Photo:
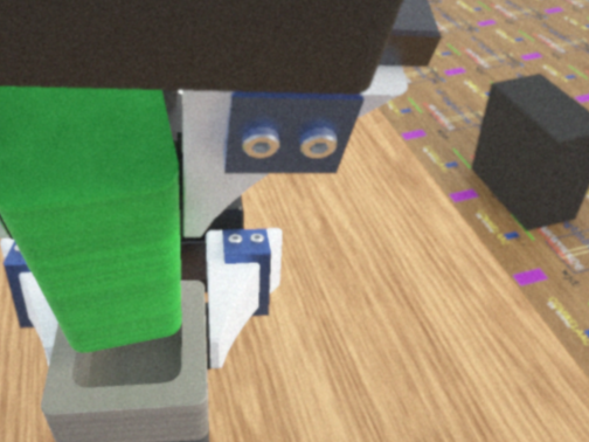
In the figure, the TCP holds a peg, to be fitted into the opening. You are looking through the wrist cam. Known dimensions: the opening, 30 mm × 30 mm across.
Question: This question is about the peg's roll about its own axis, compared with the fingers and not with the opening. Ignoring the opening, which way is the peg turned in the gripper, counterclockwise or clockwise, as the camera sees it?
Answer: It's turned counterclockwise in the gripper.
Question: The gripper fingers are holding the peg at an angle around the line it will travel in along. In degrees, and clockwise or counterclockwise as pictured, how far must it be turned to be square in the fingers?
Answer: 10 degrees, clockwise
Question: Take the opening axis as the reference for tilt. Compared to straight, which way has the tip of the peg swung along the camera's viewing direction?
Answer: Away from the camera
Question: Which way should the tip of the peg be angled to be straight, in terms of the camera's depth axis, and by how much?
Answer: Toward the camera, 16°
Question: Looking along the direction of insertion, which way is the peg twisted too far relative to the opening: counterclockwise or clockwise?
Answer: counterclockwise
